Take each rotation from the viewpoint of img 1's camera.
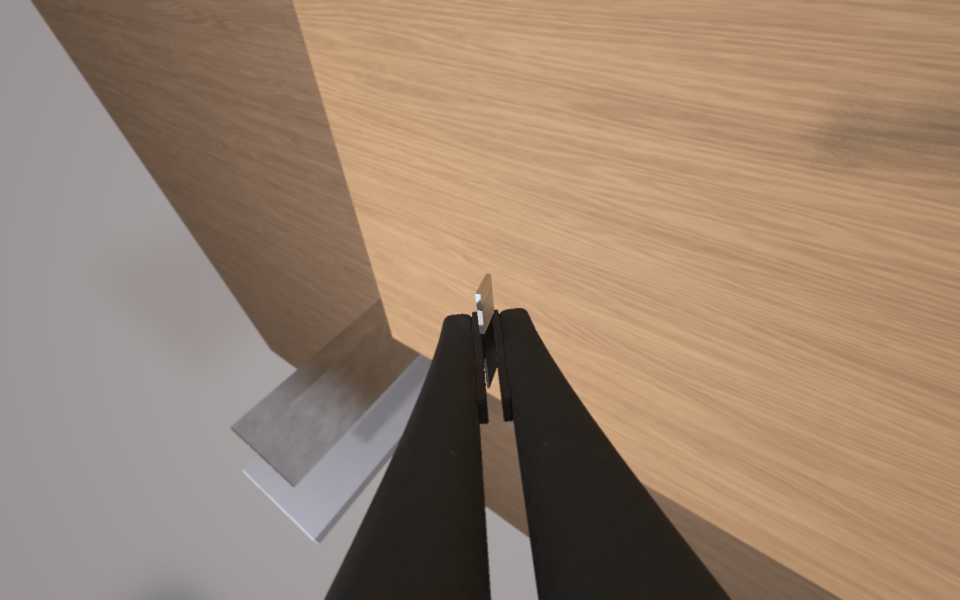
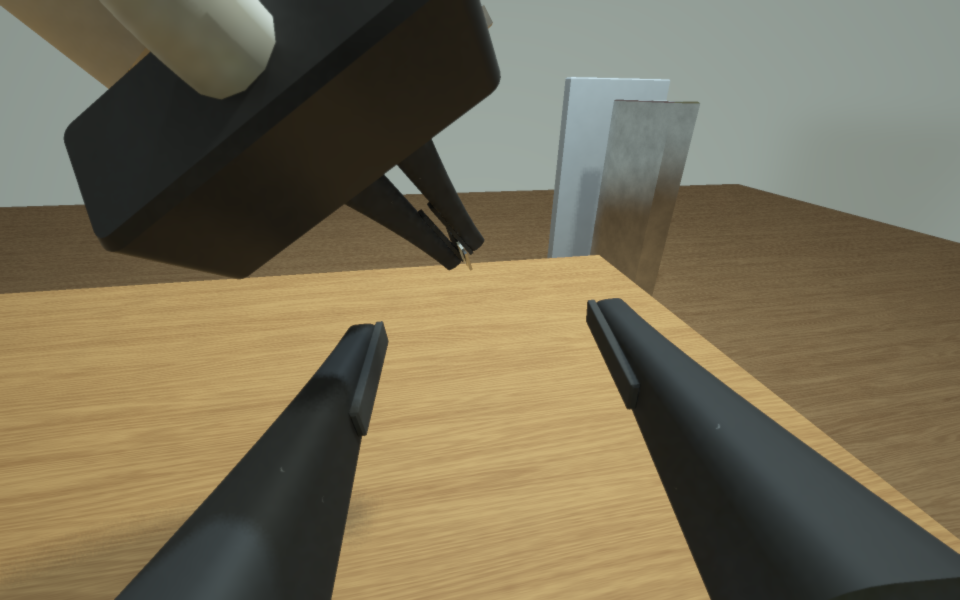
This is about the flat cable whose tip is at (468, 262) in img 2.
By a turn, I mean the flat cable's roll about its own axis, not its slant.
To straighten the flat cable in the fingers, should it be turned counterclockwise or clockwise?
Counterclockwise
